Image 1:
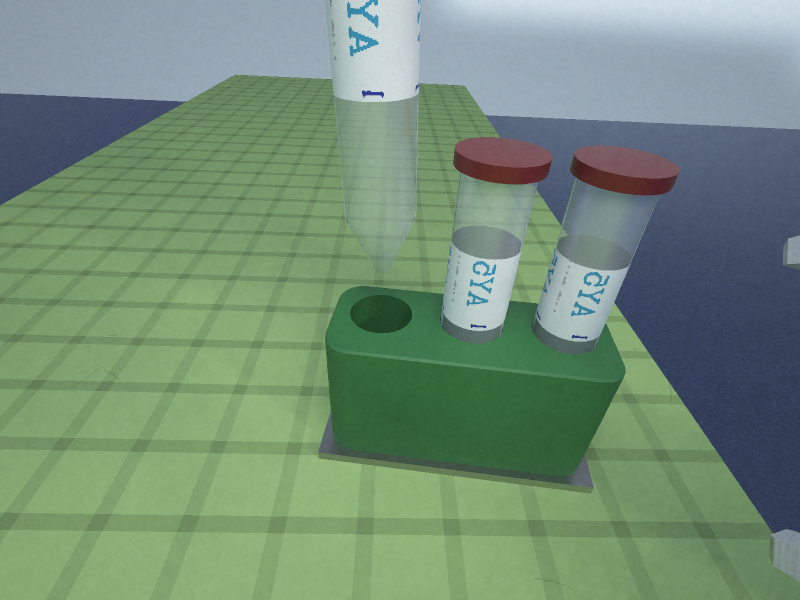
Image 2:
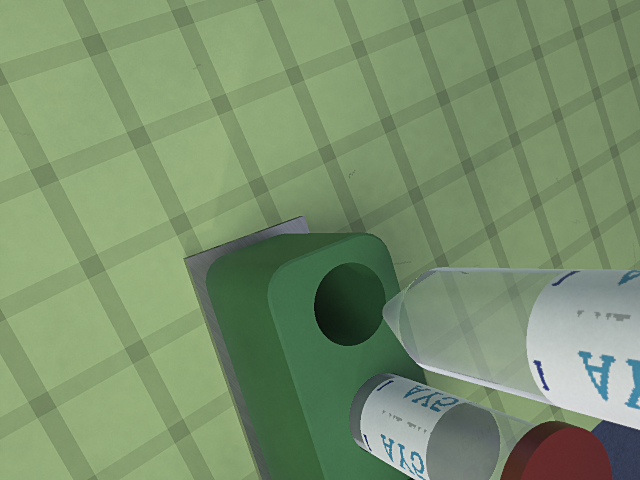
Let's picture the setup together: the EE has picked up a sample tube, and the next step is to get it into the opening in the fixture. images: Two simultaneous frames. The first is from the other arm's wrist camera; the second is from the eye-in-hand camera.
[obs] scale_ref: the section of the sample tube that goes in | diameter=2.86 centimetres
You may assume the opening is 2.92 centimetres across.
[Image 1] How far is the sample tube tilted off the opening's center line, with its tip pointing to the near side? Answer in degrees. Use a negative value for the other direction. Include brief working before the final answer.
If it were straight, the sample tube would be seen about 58° from end-on
It's seen about 57° from end-on
Its rear end leans 58 - 57 = 1° to the near side, so its tip points to the far side
Answer: -1
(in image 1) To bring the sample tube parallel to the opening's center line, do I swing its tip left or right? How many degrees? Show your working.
Tip at [382, 268]
50 mm back along its center line: [378, 153]
If it were straight, that would be at [385, 152]
The difference has a component of 6.7 px left
At about 2.73 px/mm, that's 6.7 / 2.73 = 2.5 mm
Its rear end leans asin(2.5 / 50) = 3° that way, so its tip points right
Answer: 3 degrees left
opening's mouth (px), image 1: [381, 312]
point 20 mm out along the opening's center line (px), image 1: [382, 277]
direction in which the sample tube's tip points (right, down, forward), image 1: [0.00, 0.79, 0.61]
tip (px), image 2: [392, 312]
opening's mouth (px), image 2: [351, 304]
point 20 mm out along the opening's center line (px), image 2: [383, 310]
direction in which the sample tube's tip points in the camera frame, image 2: [-0.43, 0.03, 0.90]
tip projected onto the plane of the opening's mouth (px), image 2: [351, 304]
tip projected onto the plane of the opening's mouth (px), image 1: [381, 312]
